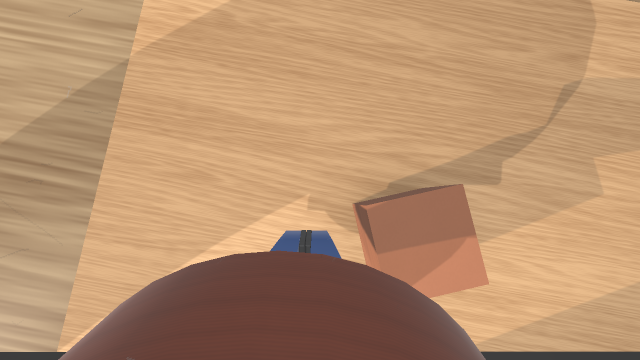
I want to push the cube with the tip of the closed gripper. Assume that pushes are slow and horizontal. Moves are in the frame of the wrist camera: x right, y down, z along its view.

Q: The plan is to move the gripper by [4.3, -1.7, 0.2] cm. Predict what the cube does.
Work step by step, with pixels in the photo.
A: The push goes from [306, 235] to [398, 198].
In the photo, it goes mostly right.
The center of mass is at [408, 237].
The push's line passes above the center of mass.
Pushing right, above the center of mass, turns it clockwise.
Answer: It slides, and turns clockwise by about 40° (seen from above).

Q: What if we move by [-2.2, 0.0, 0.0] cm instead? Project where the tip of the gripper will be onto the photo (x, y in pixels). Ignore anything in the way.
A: [258, 235]
